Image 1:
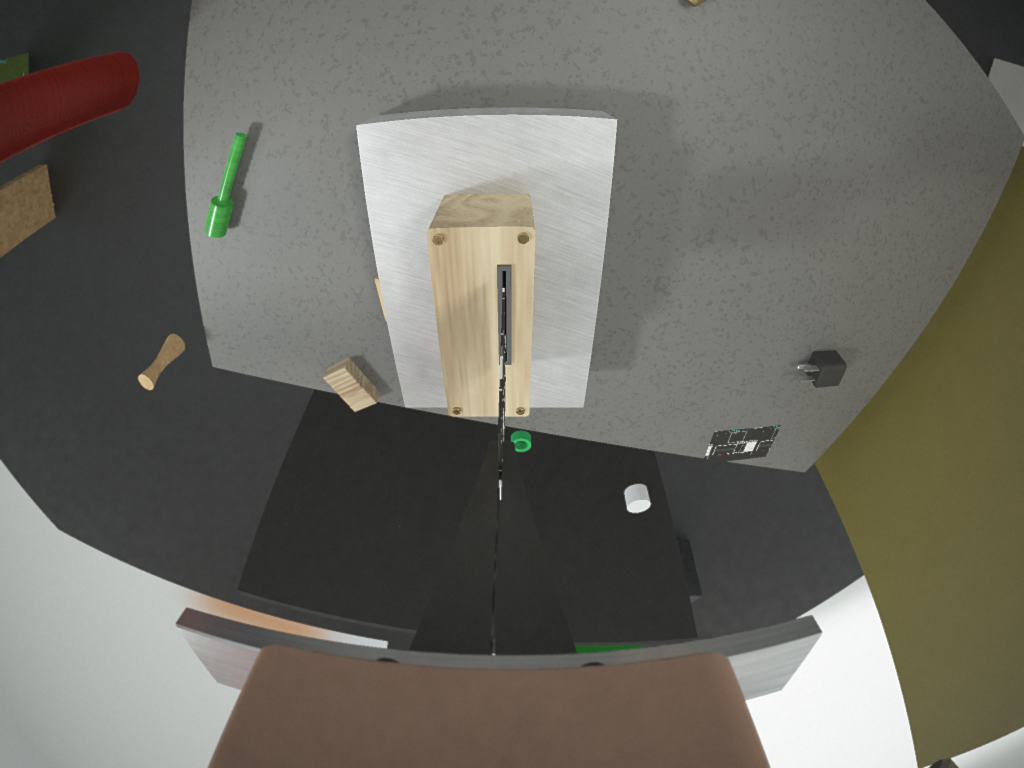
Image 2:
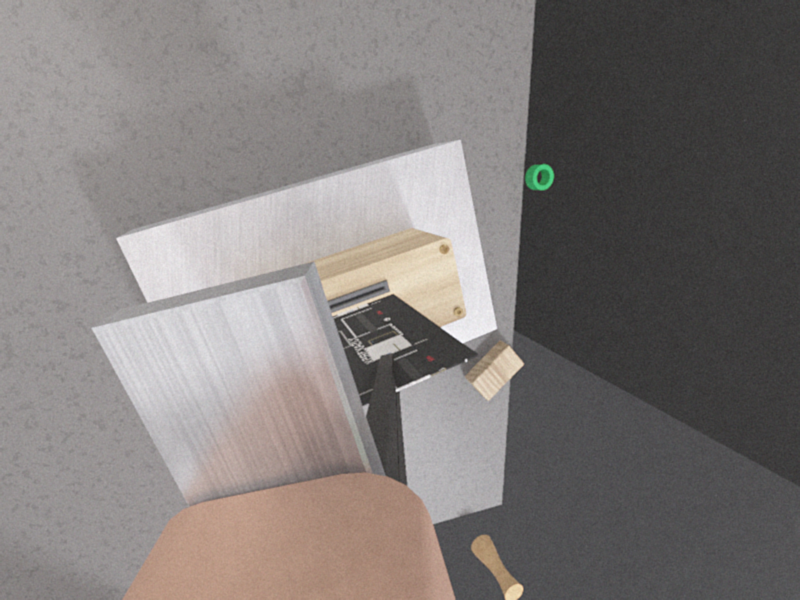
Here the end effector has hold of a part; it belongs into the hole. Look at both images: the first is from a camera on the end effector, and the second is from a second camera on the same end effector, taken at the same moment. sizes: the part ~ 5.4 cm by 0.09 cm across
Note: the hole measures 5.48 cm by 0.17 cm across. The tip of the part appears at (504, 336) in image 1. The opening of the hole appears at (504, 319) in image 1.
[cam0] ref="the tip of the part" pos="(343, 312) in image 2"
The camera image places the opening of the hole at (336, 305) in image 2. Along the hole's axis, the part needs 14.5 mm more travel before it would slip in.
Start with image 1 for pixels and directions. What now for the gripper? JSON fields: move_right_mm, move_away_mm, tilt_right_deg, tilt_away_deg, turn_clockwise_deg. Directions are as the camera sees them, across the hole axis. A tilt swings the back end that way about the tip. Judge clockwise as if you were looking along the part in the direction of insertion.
{"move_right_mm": 0.0, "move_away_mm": -0.4, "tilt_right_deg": 0, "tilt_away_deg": 0, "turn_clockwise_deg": 0}
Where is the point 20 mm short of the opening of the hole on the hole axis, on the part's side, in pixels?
(504, 343)
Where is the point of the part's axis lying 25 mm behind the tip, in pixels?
(503, 370)
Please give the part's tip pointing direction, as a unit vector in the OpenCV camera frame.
[0.00, -0.67, 0.74]
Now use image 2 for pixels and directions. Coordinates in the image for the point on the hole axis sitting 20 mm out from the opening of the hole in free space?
(345, 315)
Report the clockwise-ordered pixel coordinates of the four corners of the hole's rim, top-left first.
(286, 321), (383, 286), (384, 289), (288, 324)
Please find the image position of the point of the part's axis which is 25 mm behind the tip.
(357, 328)
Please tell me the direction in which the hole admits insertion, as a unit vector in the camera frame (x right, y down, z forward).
[-0.34, -0.25, 0.90]
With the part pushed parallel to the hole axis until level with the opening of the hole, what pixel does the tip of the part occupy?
(337, 304)
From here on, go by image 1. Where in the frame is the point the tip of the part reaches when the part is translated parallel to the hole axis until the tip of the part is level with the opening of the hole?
(504, 320)
